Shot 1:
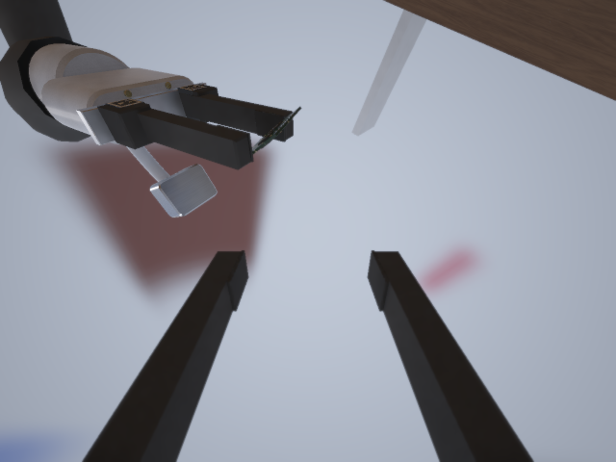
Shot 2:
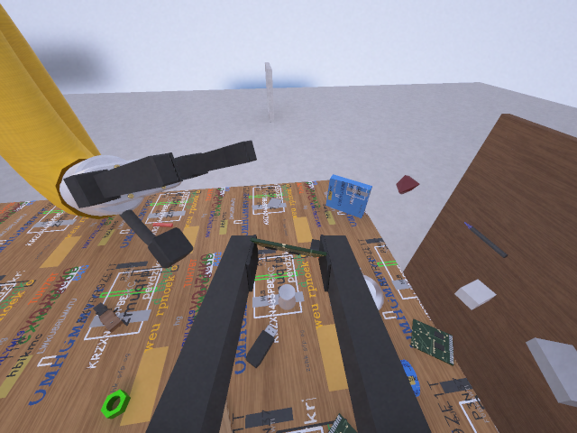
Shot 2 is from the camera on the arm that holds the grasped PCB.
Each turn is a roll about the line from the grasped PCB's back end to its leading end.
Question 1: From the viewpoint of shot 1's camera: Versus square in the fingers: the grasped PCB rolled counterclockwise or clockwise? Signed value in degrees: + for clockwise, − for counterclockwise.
-11
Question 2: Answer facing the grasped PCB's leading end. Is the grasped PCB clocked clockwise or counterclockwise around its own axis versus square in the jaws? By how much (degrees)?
11 deg counterclockwise
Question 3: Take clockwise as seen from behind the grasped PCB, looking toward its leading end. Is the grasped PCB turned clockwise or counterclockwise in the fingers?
Clockwise
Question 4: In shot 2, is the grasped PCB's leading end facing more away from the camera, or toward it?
Away
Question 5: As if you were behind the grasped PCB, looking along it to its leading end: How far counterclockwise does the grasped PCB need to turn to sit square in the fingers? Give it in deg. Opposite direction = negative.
11
